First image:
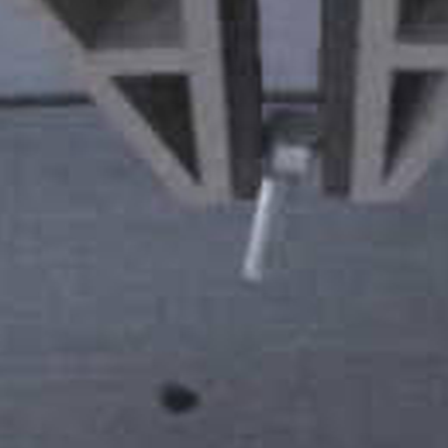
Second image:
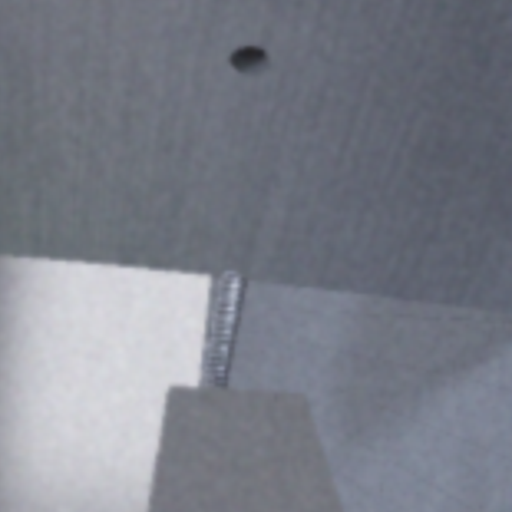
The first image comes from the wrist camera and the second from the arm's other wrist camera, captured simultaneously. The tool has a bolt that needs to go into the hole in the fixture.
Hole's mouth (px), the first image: [180, 396]
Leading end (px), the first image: [258, 267]
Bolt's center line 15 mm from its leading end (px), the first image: [279, 183]
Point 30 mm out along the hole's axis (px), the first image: [167, 231]
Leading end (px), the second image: [234, 278]
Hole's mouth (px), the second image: [250, 60]
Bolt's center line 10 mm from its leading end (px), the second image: [217, 362]
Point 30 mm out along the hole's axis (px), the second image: [240, 279]
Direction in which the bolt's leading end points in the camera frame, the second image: [0.18, -0.93, 0.33]
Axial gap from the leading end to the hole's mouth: 23.9 mm
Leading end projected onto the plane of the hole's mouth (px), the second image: [242, 111]
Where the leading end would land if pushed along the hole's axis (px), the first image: [255, 393]
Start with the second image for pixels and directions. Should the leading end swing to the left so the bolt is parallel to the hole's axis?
Yes
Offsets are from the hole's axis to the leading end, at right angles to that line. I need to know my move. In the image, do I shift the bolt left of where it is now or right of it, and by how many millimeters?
Right of it, 0.6 mm
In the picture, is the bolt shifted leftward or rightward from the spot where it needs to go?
It's shifted leftward.
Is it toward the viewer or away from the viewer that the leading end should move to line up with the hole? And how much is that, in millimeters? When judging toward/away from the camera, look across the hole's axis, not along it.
8.6 mm toward
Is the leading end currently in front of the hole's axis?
No
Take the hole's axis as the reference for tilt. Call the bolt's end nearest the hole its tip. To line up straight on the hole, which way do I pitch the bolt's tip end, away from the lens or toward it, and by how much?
Away from the lens, 5°
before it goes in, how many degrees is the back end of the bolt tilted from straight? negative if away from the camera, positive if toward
-5°
